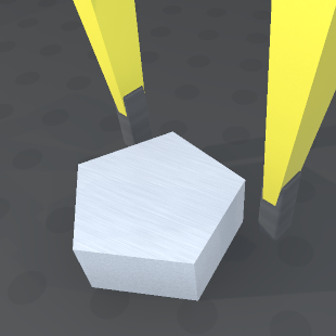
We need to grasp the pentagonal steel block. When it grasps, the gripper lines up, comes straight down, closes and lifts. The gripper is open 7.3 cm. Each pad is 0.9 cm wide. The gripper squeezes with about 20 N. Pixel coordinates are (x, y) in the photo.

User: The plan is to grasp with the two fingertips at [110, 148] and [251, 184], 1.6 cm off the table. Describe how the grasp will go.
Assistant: It slips out as the fingers close.
